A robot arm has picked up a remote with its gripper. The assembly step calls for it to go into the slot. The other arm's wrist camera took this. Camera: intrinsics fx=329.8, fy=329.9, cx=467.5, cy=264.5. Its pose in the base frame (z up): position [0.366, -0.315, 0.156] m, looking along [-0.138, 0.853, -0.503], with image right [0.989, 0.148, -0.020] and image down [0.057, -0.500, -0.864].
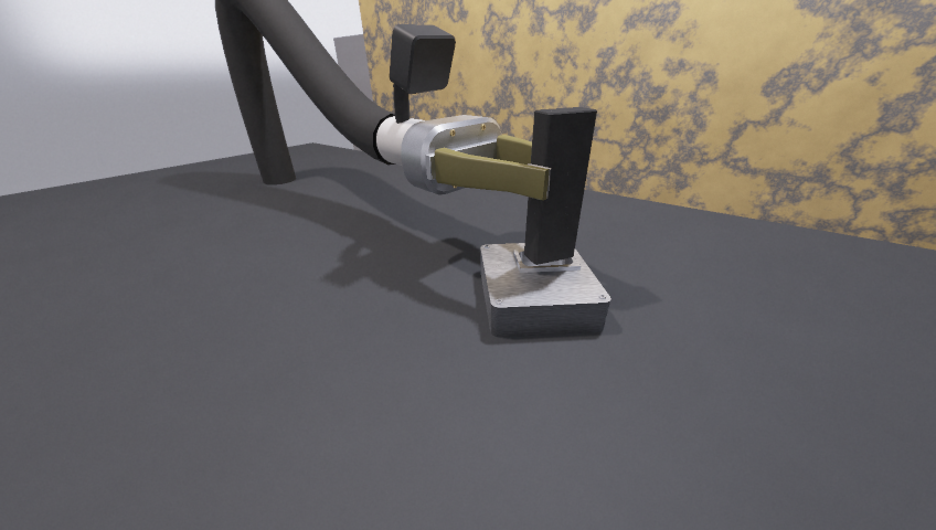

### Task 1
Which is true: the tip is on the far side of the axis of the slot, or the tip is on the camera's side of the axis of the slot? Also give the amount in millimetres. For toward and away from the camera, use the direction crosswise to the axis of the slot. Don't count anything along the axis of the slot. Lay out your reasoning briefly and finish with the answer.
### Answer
Tip at (548, 255), slot at (545, 257)
Gap along the axis ≈ 4.8 mm
Pushed straight in, it lands at (547, 261)
Its miss has a component of 3.5 px towards the camera
Scale that way ≈ 0.61 px/mm
Offset = 3.5 / 0.61 = 5.7 mm
Answer: Camera's side, 5.7 mm

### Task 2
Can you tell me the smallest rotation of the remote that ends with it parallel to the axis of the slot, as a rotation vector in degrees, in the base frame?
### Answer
[-1, 0, 0]

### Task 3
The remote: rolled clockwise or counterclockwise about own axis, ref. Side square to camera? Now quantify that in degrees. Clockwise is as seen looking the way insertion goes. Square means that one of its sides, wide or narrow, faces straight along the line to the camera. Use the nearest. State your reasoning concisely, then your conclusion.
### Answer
Across its tip, its midline runs from (529, 259) to (566, 252)
Square to the camera, that would run from (527, 253) to (570, 258)
So it's rolled about 34° counterclockwise
Answer: Counterclockwise, 34°

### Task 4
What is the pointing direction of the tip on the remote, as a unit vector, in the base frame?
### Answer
[0.00, 0.01, -1.00]

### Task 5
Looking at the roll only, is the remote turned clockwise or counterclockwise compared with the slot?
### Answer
Counterclockwise

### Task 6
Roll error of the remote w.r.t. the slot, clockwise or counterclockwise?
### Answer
Counterclockwise

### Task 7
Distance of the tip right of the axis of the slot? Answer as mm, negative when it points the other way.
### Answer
2.1

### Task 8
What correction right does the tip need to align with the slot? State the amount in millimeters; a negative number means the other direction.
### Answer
-2.1

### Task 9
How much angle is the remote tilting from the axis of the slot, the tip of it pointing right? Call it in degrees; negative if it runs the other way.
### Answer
0

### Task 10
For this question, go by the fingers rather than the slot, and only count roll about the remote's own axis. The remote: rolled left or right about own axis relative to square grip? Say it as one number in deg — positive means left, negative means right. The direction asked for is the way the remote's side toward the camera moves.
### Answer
26

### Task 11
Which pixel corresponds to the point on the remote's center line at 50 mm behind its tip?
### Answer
(555, 192)

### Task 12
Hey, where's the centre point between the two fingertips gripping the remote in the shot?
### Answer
(565, 177)

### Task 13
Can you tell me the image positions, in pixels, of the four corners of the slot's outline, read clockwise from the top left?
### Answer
(517, 251), (565, 249), (575, 264), (523, 266)

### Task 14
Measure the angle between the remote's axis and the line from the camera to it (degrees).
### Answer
61°

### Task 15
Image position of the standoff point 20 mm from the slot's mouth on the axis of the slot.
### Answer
(548, 234)

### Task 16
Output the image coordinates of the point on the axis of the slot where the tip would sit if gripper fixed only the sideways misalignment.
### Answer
(546, 252)
